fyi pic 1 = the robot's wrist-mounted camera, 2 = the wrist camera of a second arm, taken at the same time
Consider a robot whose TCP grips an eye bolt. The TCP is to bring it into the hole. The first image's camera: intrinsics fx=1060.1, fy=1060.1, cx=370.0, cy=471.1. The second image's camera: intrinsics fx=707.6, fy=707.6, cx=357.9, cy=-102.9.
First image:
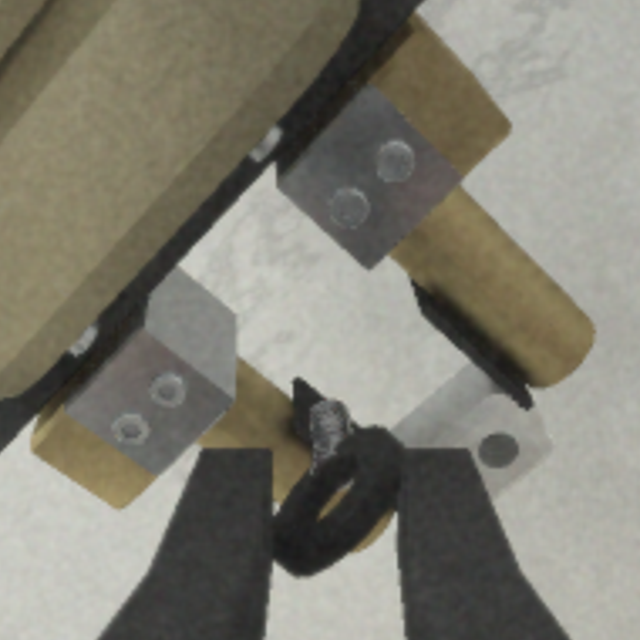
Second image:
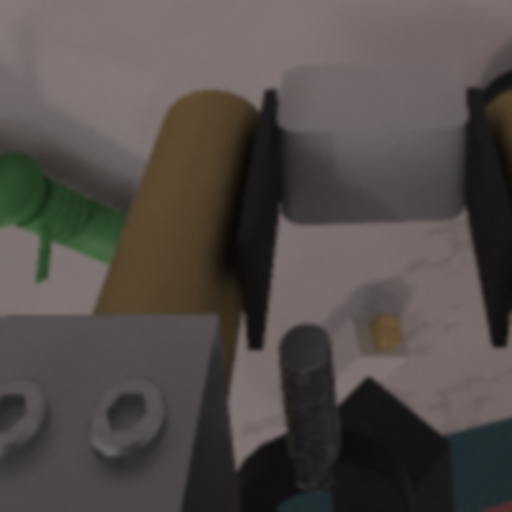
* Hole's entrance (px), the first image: (498, 450)
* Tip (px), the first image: (330, 416)
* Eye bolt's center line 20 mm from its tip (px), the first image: (334, 479)
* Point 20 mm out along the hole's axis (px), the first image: (521, 523)
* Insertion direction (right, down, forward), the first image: [-0.05, -0.50, 0.86]
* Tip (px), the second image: (304, 345)
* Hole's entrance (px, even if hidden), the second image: (410, 192)
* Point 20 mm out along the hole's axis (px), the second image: (408, 302)
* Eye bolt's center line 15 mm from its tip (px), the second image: (314, 445)
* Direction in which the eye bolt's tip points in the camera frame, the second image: [-0.05, -0.96, -0.29]
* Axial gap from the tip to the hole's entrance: 0.3 mm
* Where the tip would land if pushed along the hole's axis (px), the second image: (304, 343)
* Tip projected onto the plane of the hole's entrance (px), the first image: (330, 415)
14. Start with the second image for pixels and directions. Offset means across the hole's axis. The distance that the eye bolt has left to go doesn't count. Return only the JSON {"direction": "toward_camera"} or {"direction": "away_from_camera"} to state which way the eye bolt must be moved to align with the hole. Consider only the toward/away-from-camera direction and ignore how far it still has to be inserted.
{"direction": "away_from_camera"}
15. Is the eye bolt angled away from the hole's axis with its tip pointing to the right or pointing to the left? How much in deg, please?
3 degrees left
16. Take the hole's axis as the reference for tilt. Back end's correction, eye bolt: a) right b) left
b
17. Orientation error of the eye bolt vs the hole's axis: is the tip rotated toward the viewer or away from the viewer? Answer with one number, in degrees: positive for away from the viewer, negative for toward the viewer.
2
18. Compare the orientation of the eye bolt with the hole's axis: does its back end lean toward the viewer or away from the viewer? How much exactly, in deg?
2 degrees toward
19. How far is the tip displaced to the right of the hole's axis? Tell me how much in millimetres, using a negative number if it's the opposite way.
-13.0
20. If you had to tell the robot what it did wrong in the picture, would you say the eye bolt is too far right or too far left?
I'd say it's too far left.
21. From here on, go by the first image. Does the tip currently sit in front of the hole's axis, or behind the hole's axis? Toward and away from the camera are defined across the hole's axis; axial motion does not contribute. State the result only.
In front
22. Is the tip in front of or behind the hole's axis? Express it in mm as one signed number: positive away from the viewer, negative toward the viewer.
-11.1
